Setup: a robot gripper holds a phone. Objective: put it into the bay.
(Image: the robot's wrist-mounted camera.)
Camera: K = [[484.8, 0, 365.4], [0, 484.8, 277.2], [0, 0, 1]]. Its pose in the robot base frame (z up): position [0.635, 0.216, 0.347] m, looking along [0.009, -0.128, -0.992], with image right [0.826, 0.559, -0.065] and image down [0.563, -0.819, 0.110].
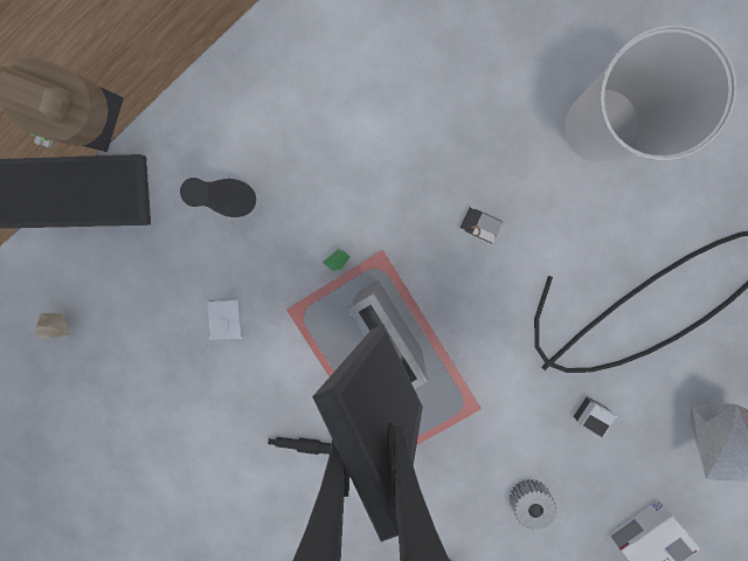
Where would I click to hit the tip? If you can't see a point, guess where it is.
(397, 367)
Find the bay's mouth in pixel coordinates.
(387, 345)
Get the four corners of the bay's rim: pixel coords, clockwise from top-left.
(358, 312), (370, 304), (417, 379), (404, 386)
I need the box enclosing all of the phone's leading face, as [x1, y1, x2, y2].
[374, 326, 420, 408]
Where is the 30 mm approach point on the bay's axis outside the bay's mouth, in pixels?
(386, 360)
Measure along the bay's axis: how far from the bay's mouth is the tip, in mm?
Unclear from nearly end-on: probably 0 to 21 mm. A side view would settle it.
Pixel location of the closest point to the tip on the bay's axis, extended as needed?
(387, 351)
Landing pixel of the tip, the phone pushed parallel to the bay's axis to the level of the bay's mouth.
(397, 360)
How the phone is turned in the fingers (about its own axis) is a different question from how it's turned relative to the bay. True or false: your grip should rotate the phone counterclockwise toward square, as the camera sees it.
False
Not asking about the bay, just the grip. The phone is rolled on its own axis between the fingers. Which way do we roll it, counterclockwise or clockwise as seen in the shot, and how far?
Clockwise, 25.8°
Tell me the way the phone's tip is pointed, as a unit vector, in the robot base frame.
[0.11, 0.03, -0.99]
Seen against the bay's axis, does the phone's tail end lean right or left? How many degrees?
6.1 degrees left
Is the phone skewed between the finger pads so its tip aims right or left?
Right
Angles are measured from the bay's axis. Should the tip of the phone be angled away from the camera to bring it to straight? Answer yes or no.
no
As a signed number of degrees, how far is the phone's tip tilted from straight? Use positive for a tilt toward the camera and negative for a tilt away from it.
-1.8°
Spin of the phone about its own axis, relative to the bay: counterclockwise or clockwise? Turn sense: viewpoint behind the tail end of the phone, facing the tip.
Clockwise
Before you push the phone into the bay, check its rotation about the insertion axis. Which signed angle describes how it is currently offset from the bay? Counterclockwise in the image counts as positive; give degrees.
-5.9°
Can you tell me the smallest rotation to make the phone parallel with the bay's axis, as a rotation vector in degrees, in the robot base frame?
[-2, 6, 0]
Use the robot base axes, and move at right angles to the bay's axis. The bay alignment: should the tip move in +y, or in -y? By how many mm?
4.1 mm +y
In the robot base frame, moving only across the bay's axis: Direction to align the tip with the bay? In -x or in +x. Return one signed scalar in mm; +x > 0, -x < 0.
-9.4
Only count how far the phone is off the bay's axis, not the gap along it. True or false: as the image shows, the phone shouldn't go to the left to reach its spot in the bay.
False
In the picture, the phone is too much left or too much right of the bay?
Too much right
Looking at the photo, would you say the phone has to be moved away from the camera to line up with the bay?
No
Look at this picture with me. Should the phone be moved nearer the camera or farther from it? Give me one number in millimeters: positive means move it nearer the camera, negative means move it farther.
+8.4 mm
